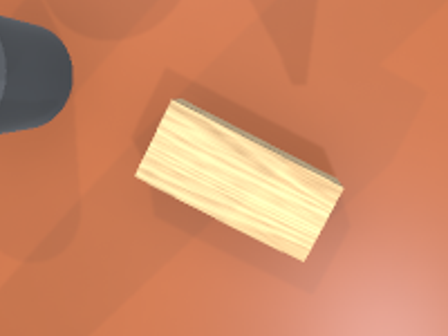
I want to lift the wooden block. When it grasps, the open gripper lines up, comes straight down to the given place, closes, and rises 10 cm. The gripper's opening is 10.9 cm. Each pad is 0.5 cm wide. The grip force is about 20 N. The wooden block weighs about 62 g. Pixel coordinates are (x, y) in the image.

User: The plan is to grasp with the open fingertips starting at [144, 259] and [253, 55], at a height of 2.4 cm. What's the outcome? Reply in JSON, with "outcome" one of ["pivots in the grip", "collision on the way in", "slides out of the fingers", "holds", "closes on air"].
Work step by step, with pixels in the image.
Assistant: Way in: clear.
The fingers overlap it by 0.6 cm from their tips.
Width at the pads: 3.8 cm
Once gripped, the pads press on it head-on.
Weight: about 62 g
Center of mass: [240, 177], 2.2 cm horizontally from the middle of where it's gripped
The pads can hold that.
Answer: {"outcome": "holds"}
